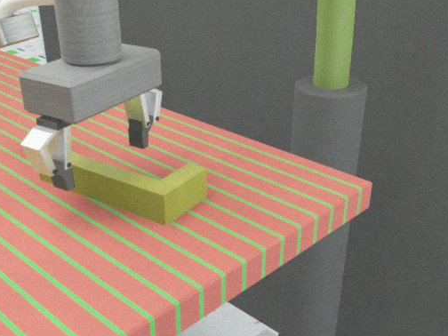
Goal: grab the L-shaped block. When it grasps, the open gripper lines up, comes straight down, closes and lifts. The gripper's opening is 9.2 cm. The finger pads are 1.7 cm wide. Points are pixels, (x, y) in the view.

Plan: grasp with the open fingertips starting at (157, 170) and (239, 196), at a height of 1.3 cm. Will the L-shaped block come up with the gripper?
Yes.
